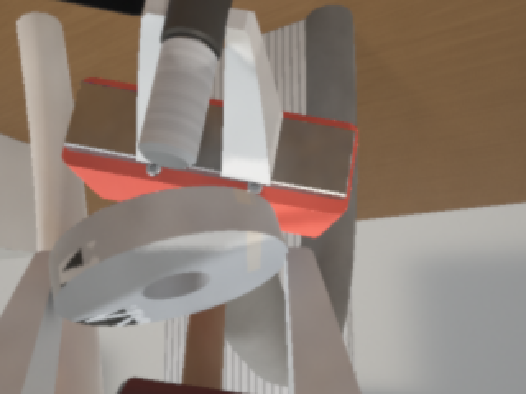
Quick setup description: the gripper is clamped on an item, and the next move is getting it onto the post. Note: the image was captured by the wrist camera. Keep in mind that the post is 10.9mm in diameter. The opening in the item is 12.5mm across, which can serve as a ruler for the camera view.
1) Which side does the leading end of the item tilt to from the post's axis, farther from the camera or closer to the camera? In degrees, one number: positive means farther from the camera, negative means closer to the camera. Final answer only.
19.6

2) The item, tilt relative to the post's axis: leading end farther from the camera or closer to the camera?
Farther

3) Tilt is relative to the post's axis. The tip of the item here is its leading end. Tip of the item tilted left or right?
Left

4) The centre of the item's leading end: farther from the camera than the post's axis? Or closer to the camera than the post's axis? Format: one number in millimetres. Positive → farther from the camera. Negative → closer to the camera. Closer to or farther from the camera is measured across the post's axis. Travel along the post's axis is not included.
2.8

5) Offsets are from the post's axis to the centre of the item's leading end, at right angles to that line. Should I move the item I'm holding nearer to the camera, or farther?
I should move it nearer.

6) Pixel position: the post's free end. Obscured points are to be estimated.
(165, 160)

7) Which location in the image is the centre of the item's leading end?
(168, 246)

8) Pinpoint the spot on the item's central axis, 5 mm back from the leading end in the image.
(173, 271)

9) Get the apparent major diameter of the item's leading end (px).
231 px

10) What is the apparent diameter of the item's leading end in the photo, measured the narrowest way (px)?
94 px

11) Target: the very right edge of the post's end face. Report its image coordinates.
(188, 166)

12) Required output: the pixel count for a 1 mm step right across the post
5.6

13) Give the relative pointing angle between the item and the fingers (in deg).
16.3 deg

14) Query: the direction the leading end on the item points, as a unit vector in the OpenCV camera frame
[-0.27, -0.88, 0.38]

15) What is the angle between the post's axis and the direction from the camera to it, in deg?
72.9 deg

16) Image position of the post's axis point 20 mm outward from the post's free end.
(141, 267)

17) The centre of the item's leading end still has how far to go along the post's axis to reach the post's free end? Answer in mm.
15.1 mm

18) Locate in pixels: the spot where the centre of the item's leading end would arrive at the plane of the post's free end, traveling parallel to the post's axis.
(184, 169)
